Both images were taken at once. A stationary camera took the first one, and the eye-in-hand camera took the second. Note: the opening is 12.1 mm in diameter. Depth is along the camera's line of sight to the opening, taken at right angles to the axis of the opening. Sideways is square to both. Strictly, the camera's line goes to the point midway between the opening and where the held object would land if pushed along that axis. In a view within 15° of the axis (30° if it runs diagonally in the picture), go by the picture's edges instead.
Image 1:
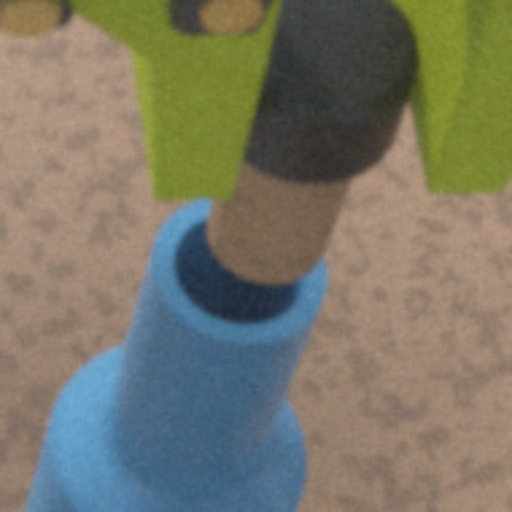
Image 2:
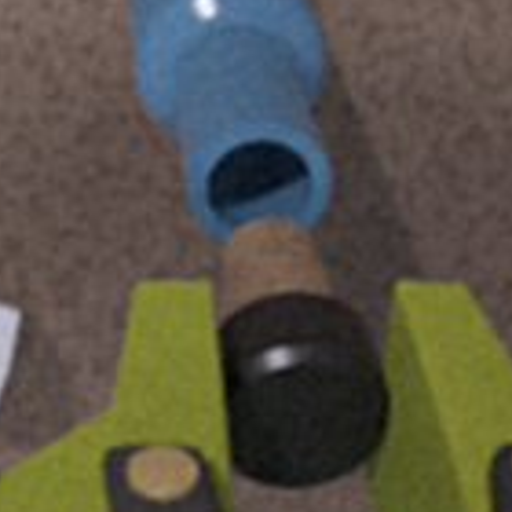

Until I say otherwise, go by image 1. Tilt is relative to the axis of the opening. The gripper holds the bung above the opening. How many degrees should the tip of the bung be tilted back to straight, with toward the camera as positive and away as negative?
-1.5°

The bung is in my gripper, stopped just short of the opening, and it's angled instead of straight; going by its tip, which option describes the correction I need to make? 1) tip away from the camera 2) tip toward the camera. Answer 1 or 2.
1

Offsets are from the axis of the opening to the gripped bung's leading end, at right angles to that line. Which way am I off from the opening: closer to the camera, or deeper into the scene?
Closer to the camera.

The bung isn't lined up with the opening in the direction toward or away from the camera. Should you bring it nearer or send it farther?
Farther

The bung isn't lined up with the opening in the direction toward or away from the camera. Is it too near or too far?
Too near

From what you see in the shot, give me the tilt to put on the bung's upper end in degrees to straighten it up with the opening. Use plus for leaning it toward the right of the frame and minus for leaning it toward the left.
1.9°

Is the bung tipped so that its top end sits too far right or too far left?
left

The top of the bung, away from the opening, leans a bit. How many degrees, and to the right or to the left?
1.9° to the left

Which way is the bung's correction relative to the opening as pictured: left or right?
Left

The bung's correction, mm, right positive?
-1.3 mm

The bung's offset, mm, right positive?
1.3 mm
